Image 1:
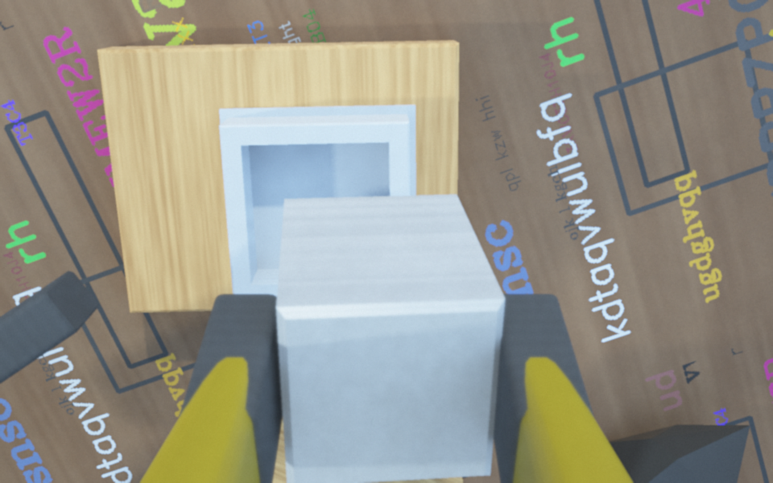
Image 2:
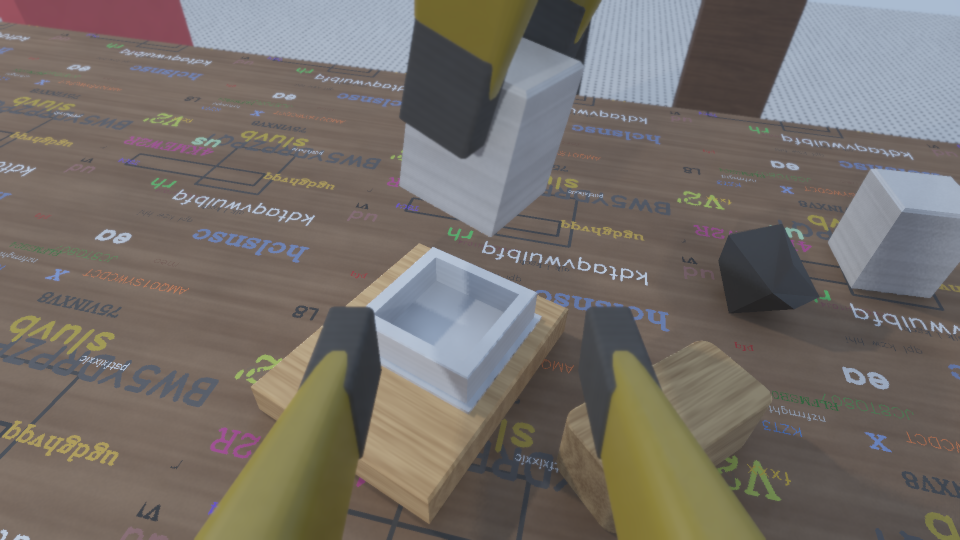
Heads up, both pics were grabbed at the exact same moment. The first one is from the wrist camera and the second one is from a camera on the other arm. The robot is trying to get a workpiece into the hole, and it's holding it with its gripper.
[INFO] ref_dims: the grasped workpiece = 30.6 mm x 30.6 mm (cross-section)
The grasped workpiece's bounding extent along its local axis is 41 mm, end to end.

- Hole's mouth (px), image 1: (318,215)
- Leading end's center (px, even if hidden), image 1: (370,270)
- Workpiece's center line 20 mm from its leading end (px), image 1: (379,326)
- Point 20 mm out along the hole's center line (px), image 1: (312,241)
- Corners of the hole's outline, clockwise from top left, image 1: (240,145), (389,142), (391,281), (250,285)
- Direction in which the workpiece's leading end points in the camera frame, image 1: [-0.09, -0.42, 0.90]
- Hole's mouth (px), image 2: (448,304)
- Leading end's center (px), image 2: (474,192)
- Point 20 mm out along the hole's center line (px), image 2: (447,255)
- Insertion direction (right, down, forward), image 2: [-0.04, 0.75, 0.66]
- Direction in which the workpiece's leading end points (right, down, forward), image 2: [-0.19, 0.73, 0.66]
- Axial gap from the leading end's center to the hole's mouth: 36.1 mm
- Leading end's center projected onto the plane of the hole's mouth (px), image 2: (470,283)
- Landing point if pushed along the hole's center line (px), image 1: (370,218)
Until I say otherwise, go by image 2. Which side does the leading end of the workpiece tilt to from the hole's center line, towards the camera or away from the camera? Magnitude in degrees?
1° away
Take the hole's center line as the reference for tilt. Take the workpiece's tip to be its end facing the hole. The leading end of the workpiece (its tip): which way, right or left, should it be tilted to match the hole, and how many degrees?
Right, 9°
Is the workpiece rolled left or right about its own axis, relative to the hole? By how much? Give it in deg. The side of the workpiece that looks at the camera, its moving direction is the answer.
1° left
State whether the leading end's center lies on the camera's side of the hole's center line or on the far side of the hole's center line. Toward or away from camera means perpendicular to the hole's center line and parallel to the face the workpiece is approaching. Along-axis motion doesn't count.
Far side
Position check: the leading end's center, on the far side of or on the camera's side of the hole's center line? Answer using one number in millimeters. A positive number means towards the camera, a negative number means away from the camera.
-9.6
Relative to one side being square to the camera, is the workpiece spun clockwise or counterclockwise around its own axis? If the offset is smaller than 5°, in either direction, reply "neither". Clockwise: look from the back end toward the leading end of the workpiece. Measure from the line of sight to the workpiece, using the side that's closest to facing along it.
Clockwise
